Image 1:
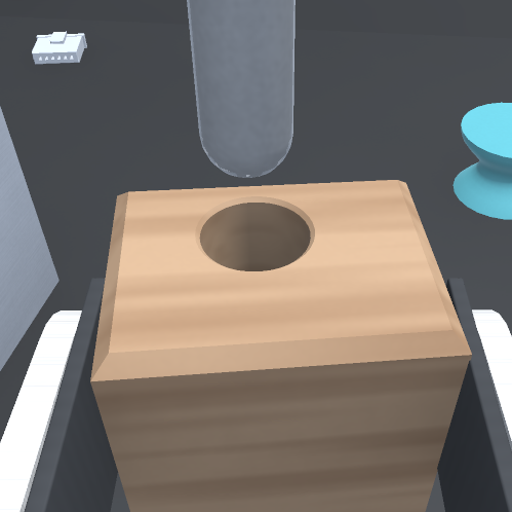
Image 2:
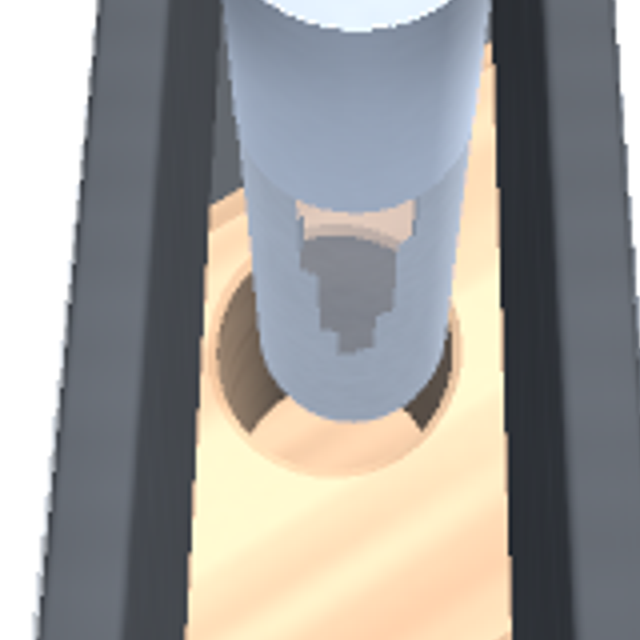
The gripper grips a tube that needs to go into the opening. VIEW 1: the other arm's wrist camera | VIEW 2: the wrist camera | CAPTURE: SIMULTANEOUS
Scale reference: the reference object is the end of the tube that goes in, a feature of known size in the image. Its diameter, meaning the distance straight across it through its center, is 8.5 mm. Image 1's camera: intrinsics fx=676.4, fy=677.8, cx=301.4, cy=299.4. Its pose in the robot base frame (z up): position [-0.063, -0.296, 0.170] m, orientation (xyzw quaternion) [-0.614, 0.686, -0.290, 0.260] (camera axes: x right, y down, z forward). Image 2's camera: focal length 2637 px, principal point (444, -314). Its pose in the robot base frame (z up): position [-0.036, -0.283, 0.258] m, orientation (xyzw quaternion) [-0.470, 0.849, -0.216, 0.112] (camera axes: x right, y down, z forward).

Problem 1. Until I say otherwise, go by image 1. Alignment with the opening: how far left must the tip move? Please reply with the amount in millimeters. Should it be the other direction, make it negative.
-0.5

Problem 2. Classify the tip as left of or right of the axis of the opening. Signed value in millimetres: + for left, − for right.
0.5

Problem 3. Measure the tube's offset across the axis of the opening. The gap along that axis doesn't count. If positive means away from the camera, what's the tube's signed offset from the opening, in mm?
-2.7 mm

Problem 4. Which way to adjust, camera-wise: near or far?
Far.
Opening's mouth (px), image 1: (255, 231)
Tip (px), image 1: (247, 169)
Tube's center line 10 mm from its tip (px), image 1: (244, 68)
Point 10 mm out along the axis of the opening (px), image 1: (252, 150)
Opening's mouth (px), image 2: (334, 348)
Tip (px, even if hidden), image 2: (352, 349)
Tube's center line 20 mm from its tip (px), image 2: (353, 220)
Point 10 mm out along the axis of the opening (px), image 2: (334, 292)
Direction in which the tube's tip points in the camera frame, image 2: [-0.03, 0.48, 0.88]
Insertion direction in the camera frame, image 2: [-0.03, 0.48, 0.88]
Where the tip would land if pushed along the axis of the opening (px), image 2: (351, 399)
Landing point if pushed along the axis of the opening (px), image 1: (251, 247)
